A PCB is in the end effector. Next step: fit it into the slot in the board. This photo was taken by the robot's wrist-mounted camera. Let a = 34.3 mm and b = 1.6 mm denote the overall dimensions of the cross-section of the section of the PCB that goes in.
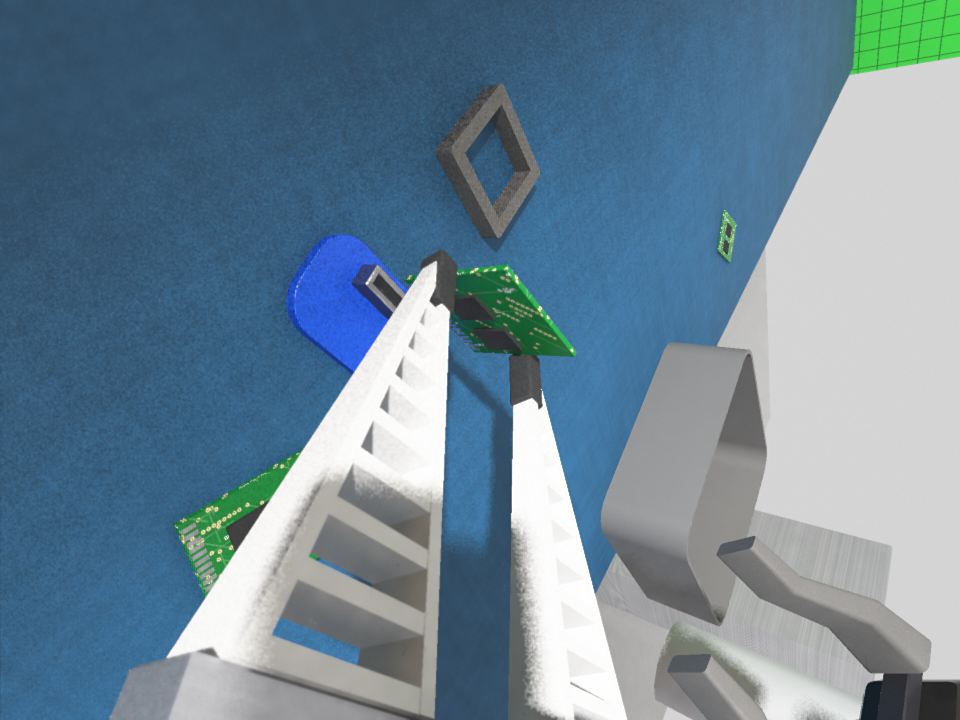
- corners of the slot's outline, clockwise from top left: (379, 273), (444, 341), (439, 350), (373, 283)
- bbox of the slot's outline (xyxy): [373, 273, 444, 350]
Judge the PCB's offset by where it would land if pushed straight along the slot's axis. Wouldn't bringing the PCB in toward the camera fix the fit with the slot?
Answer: No
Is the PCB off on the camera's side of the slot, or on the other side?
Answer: the camera's side
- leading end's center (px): (442, 316)
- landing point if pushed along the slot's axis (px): (408, 313)
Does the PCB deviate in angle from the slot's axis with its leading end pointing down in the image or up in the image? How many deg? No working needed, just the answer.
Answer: down, 4°
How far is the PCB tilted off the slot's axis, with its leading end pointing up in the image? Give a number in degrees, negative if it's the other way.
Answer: -4
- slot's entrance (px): (411, 314)
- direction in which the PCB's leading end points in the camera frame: [-0.70, -0.04, 0.71]
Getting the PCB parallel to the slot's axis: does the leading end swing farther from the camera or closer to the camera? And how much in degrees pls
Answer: closer, 7°
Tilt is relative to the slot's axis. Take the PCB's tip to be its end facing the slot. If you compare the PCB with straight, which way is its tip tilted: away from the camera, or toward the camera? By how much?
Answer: Away from the camera, 7 degrees
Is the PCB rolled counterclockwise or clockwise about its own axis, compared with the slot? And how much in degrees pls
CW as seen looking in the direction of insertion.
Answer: clockwise, 3°
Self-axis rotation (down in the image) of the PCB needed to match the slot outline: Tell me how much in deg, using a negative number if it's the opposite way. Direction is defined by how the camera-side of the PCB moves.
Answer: 3
